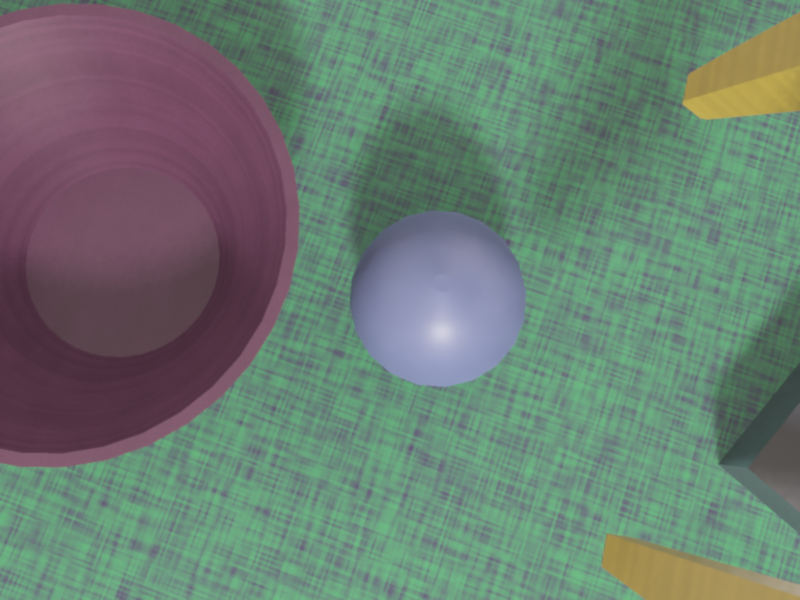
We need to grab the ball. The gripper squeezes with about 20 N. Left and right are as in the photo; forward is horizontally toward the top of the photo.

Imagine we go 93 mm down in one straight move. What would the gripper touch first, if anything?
The table
